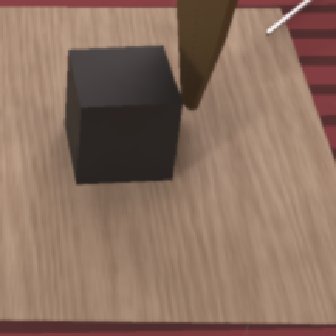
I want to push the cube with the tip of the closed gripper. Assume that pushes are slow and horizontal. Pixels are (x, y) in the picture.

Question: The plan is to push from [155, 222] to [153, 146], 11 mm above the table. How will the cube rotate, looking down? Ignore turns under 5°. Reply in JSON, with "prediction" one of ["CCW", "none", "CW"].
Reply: {"prediction": "CCW"}
